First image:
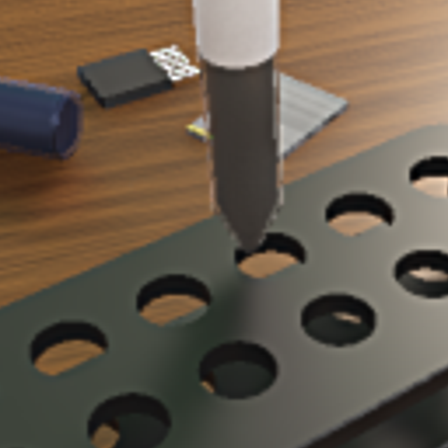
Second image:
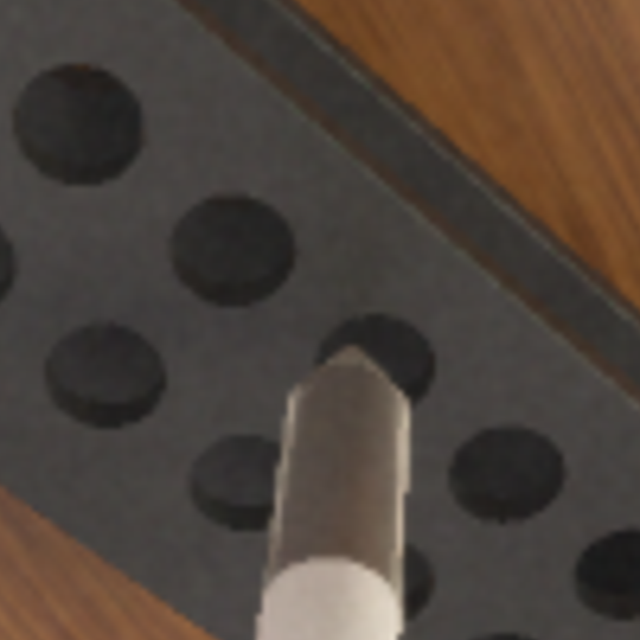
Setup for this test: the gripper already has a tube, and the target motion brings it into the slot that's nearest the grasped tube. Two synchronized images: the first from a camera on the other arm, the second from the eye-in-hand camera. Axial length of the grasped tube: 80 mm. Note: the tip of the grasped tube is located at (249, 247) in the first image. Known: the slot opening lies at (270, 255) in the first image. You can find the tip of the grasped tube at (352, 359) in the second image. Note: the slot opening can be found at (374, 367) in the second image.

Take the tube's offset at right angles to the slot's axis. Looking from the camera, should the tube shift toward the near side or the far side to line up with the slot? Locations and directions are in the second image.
Far side
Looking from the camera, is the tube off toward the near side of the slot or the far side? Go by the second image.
Near side
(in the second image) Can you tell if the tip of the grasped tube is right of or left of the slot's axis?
Left
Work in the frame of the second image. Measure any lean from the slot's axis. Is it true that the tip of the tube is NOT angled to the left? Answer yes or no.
yes
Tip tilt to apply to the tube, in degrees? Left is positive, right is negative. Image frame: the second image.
+4°
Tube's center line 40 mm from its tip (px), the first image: (237, 40)
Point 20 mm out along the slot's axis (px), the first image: (269, 156)
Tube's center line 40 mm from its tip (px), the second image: (329, 618)
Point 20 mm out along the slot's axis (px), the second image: (382, 486)
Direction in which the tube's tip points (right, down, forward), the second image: [0.06, -0.64, 0.77]
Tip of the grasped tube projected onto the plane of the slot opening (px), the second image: (351, 342)
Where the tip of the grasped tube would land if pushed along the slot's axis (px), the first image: (250, 261)
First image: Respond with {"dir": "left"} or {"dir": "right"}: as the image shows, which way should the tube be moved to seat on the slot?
{"dir": "right"}
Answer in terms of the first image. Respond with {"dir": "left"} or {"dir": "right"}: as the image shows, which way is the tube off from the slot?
{"dir": "left"}
